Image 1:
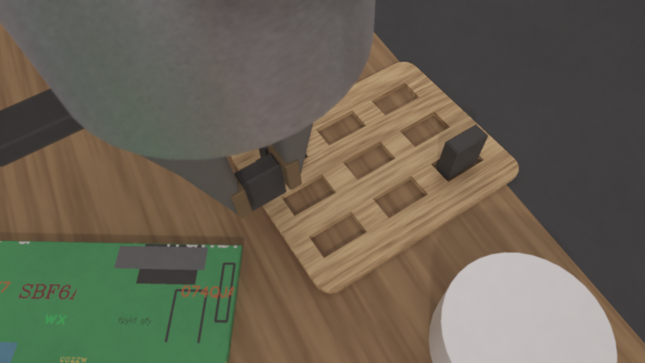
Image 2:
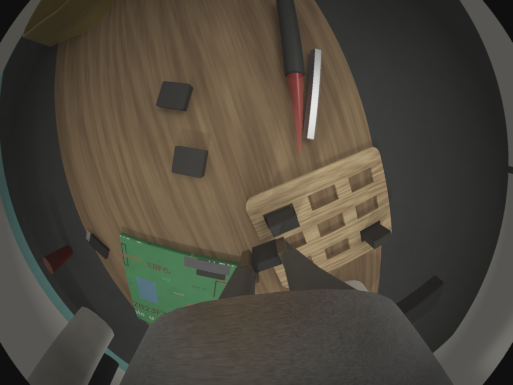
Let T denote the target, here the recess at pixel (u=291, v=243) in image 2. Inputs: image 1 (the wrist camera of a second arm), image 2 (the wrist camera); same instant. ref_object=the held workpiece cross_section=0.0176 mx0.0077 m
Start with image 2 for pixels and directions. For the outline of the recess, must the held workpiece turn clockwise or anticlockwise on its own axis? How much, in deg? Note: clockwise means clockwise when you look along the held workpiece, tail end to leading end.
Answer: 0.0 degrees

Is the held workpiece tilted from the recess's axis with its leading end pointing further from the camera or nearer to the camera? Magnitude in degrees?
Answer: 1.0 degrees further

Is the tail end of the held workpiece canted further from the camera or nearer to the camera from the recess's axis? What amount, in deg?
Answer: 1.0 degrees nearer

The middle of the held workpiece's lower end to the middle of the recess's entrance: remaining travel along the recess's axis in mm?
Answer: 4.0 mm

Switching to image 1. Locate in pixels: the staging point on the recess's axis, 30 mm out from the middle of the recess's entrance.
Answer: [305, 155]

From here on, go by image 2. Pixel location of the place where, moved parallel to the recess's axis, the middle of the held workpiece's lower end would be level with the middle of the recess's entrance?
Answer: [265, 244]

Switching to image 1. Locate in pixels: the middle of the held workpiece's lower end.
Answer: [264, 196]

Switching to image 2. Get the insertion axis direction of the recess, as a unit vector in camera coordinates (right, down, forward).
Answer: [-0.03, -0.23, 0.97]

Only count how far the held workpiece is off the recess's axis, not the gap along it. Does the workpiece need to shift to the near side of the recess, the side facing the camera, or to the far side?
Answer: far

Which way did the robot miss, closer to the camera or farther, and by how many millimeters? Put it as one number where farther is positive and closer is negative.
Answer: -5.4 mm

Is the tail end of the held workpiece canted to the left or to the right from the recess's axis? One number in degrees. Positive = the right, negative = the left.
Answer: -1.7

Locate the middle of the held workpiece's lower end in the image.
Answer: [265, 247]

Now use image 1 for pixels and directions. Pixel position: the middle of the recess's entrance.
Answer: [308, 194]

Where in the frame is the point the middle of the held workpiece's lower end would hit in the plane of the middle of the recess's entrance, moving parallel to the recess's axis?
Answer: [265, 201]

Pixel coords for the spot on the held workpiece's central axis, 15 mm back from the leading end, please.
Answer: [259, 177]

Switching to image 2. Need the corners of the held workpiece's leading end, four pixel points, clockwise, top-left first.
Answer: [253, 247], [274, 239], [277, 246], [256, 254]

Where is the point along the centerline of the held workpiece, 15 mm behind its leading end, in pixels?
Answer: [266, 258]

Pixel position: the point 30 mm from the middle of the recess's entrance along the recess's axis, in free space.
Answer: [301, 267]
